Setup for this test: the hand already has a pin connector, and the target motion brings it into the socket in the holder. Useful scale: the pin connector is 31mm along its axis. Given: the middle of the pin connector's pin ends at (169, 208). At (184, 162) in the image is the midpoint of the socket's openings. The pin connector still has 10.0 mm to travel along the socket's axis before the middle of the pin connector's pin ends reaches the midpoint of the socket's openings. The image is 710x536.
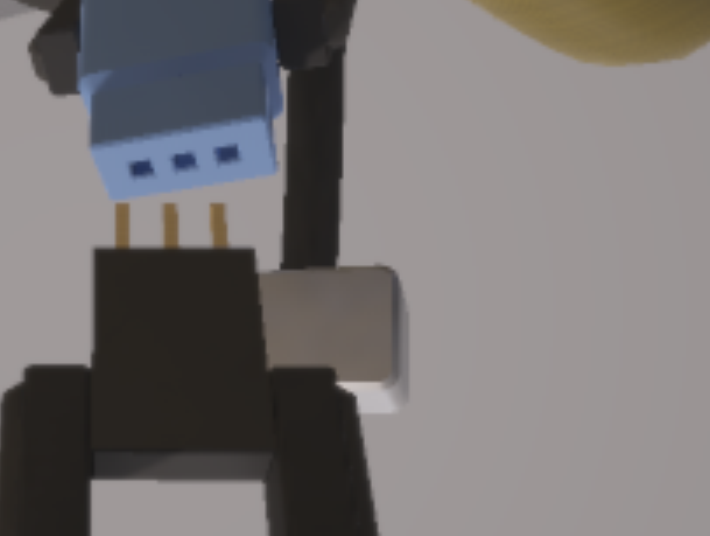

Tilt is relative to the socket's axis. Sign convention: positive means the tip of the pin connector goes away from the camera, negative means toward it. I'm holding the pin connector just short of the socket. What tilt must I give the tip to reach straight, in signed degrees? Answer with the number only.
-2

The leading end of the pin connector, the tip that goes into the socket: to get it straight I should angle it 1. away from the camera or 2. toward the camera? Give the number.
2

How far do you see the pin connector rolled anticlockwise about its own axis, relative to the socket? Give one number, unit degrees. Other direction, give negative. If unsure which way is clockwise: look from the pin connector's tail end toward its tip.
-16

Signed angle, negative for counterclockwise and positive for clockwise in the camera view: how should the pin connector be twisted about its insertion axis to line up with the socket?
-16°

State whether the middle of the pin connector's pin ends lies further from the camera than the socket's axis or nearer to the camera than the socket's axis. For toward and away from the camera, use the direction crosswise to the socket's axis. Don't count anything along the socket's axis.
Nearer
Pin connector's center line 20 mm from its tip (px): (176, 366)
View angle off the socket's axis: 49 deg
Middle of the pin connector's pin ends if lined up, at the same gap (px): (187, 231)
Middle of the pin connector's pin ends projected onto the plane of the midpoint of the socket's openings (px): (167, 138)
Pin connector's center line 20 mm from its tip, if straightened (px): (174, 370)
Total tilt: 3 deg
